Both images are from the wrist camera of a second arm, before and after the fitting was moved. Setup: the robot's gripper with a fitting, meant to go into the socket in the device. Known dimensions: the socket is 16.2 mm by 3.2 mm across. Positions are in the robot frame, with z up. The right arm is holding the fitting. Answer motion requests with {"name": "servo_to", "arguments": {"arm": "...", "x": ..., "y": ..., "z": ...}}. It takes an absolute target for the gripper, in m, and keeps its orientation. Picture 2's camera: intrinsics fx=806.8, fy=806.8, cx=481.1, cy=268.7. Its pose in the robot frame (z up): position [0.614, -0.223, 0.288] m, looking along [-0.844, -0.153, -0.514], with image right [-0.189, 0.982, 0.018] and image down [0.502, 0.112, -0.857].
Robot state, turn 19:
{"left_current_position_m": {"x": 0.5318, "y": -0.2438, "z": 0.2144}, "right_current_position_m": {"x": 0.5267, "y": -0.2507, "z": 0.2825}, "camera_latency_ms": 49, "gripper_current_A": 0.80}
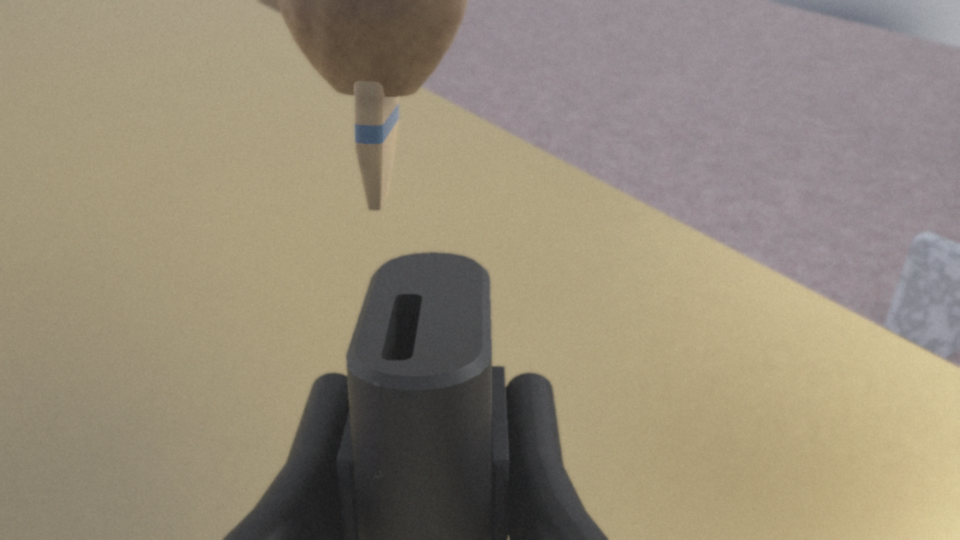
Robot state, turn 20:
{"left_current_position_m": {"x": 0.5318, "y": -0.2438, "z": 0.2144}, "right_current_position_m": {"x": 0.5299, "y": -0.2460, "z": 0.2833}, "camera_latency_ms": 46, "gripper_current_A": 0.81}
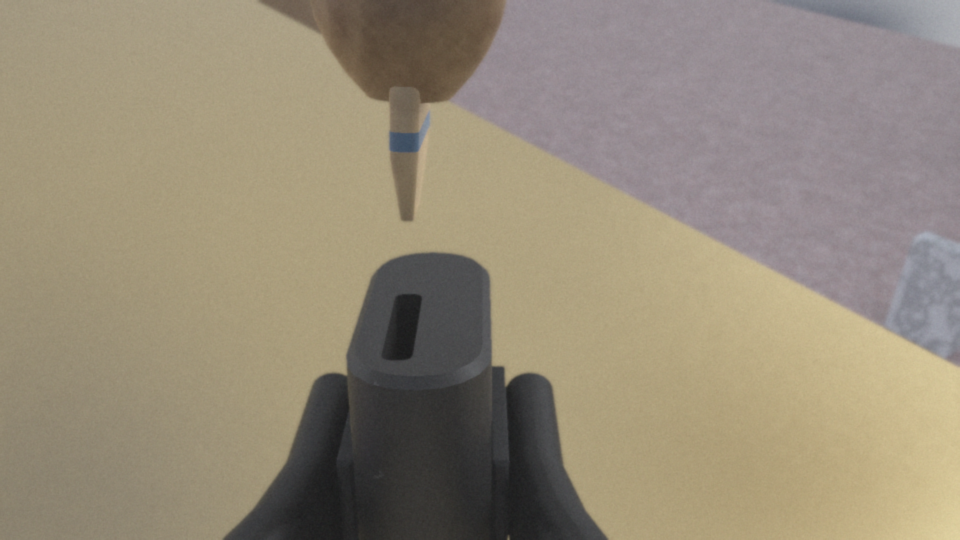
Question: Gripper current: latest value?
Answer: 0.81 A
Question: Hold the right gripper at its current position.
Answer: {"name": "servo_to", "arguments": {"arm": "right", "x": 0.5299, "y": -0.2460, "z": 0.2833}}
